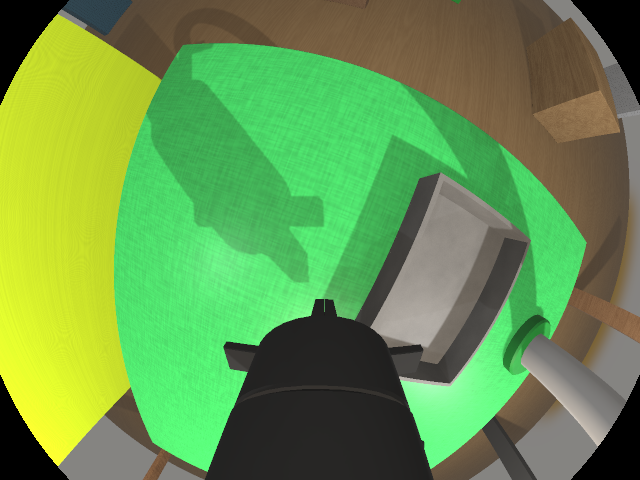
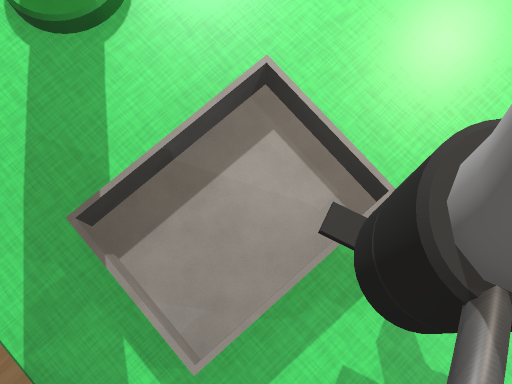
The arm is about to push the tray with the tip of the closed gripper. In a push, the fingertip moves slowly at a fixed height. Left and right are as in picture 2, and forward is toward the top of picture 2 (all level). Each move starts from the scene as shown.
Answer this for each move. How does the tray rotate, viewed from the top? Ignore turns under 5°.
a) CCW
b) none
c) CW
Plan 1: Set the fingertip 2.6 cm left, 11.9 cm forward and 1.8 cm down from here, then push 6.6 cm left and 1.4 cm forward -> a
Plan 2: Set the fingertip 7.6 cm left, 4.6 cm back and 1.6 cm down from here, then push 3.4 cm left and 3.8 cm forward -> c
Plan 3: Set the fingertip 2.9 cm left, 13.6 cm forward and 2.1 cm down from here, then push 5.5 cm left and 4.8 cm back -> a
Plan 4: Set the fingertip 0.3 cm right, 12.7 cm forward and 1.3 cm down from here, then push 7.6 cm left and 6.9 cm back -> b
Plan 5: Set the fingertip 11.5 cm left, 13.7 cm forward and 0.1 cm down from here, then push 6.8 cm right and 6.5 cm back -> c
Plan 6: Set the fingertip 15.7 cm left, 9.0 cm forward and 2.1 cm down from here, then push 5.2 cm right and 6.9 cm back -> a
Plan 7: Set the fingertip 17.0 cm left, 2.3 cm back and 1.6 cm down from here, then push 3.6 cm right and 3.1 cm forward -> b
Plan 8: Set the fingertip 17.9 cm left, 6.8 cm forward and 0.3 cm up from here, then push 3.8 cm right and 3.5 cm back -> a
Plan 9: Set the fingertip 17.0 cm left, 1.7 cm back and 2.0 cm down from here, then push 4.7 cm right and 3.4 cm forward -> b
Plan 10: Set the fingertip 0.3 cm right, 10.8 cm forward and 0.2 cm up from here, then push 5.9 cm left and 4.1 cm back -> b
